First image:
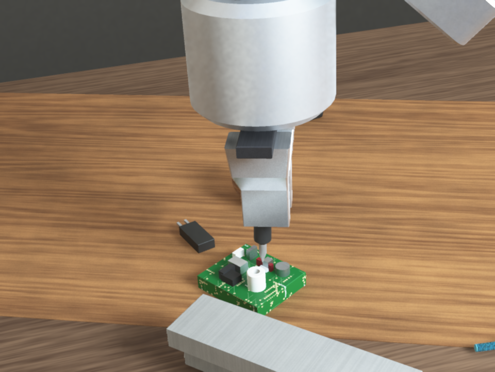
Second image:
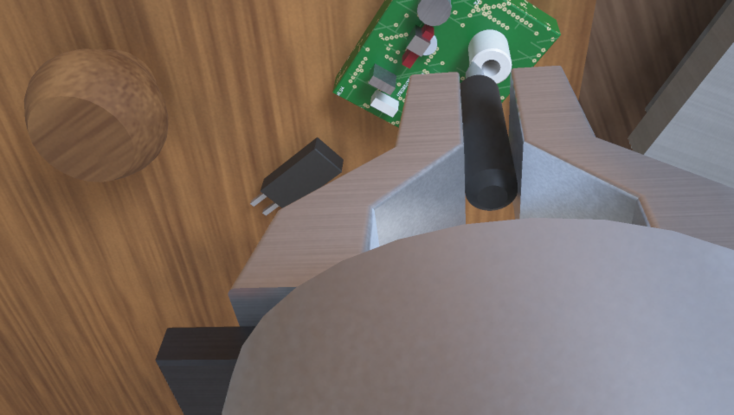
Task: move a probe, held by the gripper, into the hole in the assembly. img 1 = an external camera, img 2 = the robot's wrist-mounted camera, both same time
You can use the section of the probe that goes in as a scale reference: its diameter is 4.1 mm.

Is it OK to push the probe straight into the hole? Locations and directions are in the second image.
Not yet. Tilt the probe's back end 2° farther from the camera, pivoting on its tip. Move the probe 4.0 mm right and 3.8 mm farther from the camera. Then guide it straight in.
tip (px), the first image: (262, 262)
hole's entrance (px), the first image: (255, 271)
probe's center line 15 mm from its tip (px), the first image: (262, 238)
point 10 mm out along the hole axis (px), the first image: (254, 255)
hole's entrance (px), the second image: (490, 68)
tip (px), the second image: (472, 62)
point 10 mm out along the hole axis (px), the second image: (494, 90)
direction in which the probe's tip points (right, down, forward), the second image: [0.06, -0.62, 0.78]
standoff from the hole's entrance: 3.0 mm
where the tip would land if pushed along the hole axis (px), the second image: (472, 56)
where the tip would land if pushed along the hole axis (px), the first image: (263, 266)
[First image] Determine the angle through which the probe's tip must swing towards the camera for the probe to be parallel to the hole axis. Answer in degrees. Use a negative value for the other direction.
1
